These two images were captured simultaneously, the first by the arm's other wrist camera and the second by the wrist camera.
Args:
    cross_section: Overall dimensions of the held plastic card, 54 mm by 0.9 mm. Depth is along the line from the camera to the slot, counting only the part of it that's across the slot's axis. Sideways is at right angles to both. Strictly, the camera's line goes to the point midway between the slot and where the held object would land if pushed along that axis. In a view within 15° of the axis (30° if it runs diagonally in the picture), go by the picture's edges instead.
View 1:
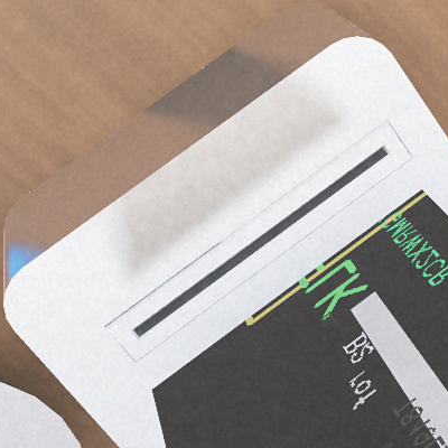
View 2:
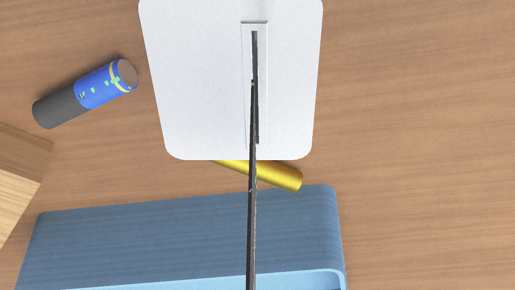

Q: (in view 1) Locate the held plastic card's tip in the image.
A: (289, 289)
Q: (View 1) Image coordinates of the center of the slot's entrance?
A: (262, 241)
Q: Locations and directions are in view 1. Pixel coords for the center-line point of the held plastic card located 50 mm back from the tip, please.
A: (372, 437)
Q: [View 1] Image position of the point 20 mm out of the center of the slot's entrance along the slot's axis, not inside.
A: (285, 283)
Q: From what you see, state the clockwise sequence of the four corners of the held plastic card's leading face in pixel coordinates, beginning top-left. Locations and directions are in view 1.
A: (158, 383), (414, 193), (417, 198), (162, 387)
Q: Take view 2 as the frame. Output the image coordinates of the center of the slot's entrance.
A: (255, 93)
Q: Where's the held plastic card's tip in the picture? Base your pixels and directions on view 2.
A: (254, 139)
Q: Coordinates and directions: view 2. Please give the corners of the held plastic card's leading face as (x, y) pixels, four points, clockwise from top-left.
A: (251, 82), (254, 82), (256, 186), (254, 186)
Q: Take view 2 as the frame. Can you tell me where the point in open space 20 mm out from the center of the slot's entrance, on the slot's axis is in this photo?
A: (254, 133)
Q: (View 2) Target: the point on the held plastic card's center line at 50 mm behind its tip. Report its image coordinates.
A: (251, 272)
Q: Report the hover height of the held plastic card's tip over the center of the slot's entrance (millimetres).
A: 22.7 mm
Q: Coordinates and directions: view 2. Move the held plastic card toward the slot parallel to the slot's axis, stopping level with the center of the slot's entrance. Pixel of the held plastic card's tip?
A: (255, 93)
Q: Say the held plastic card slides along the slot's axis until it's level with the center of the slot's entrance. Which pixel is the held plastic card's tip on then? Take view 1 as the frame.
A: (263, 242)
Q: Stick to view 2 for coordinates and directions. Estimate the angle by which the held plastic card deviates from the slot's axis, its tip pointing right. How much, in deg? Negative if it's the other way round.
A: 0
